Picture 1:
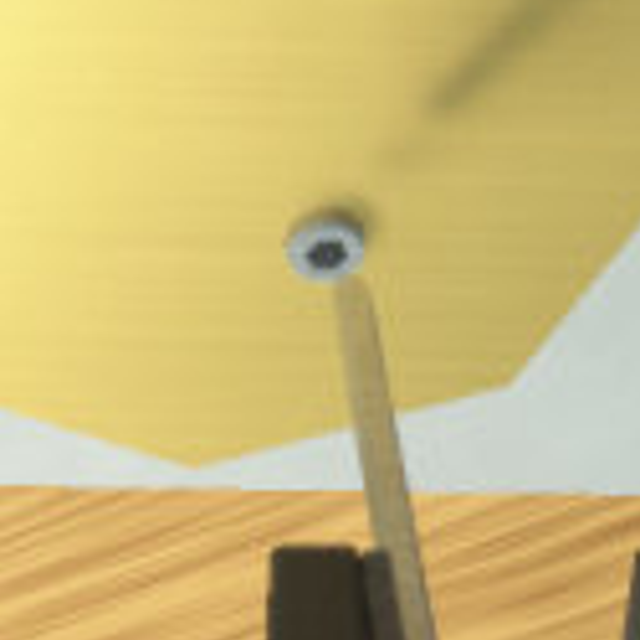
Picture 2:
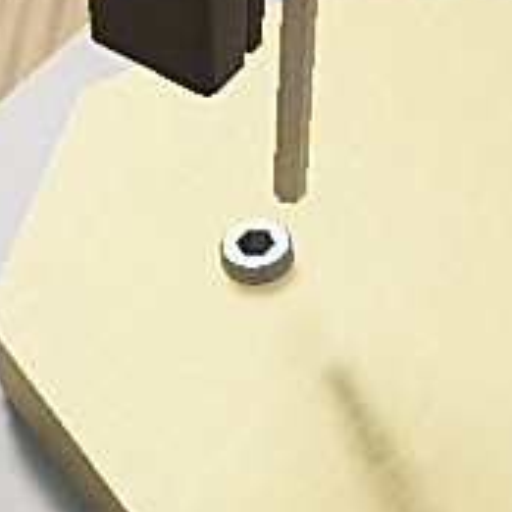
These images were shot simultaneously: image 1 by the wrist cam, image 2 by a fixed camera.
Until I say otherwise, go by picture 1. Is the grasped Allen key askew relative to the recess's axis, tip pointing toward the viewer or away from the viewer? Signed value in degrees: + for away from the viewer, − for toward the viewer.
7.4

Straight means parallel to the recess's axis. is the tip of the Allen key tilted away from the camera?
yes

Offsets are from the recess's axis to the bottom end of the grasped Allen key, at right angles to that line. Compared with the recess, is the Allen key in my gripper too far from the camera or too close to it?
It's too close to the camera.

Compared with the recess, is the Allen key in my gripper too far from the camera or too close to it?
It's too close to the camera.

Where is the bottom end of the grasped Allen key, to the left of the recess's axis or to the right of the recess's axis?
Right

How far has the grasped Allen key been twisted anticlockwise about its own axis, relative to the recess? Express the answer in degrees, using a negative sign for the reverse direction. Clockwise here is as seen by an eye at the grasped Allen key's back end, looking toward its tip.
3.2
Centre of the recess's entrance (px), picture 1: (327, 256)
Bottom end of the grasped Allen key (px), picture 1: (350, 289)
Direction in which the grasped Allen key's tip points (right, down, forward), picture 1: [-0.01, -0.42, 0.91]
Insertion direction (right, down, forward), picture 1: [-0.05, -0.53, 0.85]
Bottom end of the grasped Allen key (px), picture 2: (289, 194)
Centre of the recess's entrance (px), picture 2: (255, 242)
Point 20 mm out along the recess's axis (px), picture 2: (234, 95)
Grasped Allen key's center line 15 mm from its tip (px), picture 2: (295, 83)
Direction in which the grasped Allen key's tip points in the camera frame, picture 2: [-0.13, 0.68, 0.72]
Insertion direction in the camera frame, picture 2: [-0.01, 0.70, 0.71]
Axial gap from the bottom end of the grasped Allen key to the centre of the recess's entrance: 9.7 mm
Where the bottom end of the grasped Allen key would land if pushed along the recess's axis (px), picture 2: (298, 263)
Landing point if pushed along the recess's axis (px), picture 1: (335, 210)
